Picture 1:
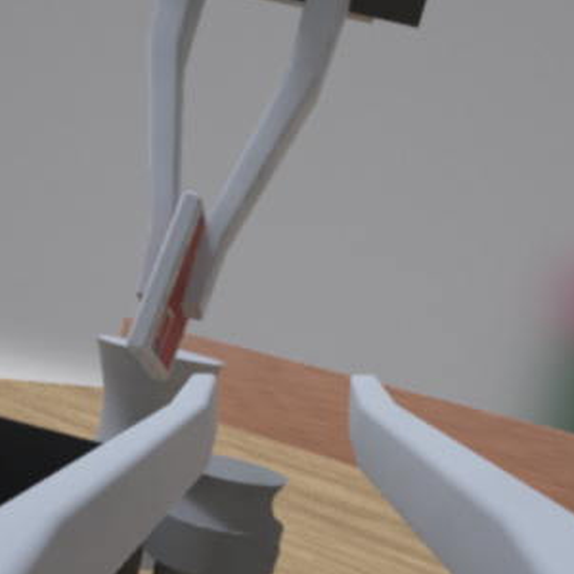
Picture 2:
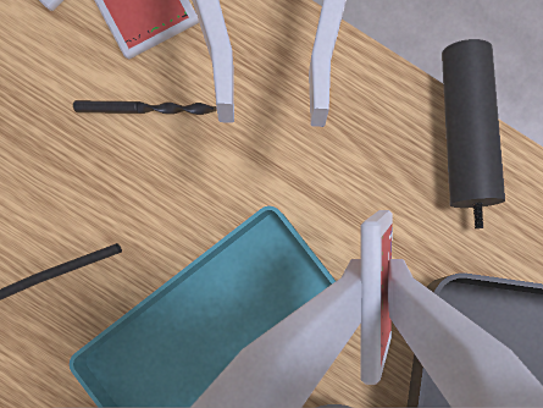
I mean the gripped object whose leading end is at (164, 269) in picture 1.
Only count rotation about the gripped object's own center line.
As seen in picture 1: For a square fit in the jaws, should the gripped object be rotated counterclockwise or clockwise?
Counterclockwise
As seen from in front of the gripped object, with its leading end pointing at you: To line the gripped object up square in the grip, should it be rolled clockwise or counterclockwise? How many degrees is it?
6° counterclockwise
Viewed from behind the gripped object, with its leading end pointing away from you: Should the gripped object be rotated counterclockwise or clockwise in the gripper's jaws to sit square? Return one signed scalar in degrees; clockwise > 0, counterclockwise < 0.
6
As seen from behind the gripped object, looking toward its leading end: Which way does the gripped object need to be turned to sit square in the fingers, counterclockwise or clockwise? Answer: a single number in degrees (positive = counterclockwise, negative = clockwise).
-6
